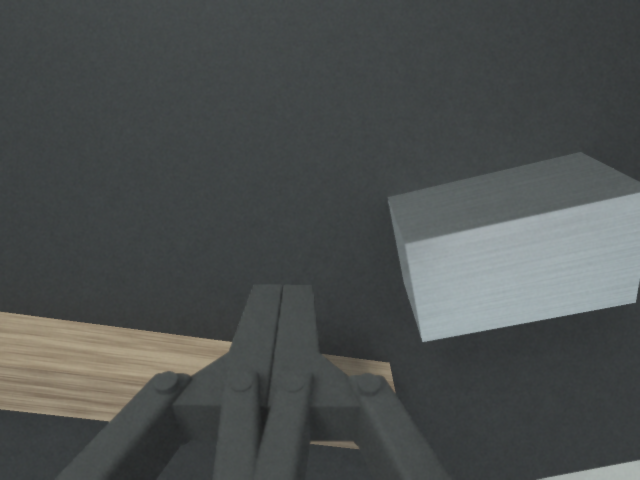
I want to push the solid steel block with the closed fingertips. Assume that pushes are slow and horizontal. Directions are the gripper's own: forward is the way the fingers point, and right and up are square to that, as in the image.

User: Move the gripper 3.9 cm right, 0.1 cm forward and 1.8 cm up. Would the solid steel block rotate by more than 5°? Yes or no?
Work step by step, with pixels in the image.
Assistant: The push goes from (283, 300) to (427, 249).
In the image, it goes mostly right.
The center of mass is at (502, 246). Projected to the push's height, it's at (509, 255).
The push's line passes above the center of mass.
Pushing right, above the center of mass, turns it clockwise.
Answer: Yes
